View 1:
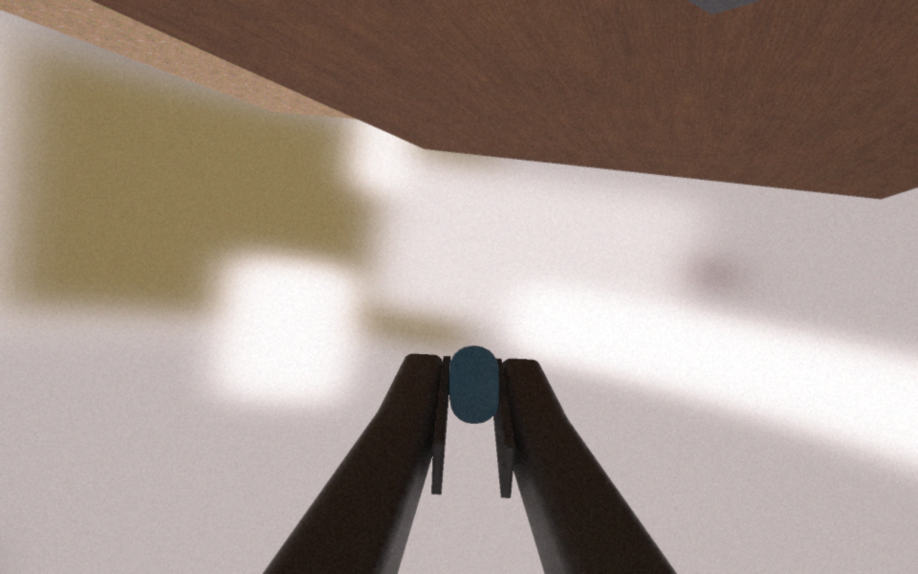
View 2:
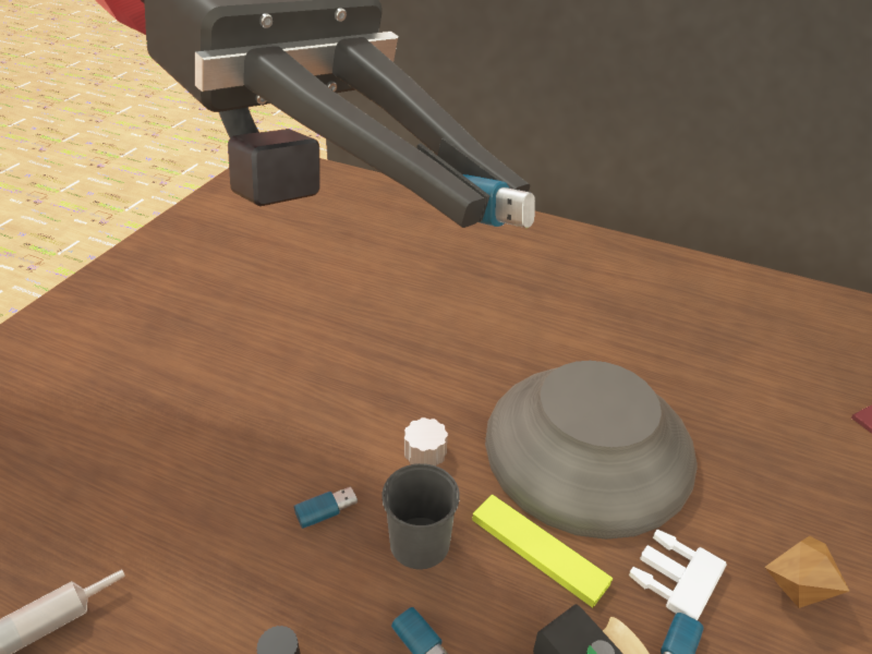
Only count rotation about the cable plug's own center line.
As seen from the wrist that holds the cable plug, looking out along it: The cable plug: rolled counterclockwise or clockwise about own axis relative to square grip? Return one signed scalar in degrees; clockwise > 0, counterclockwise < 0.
-3
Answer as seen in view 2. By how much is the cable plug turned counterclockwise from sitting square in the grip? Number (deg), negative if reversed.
-3
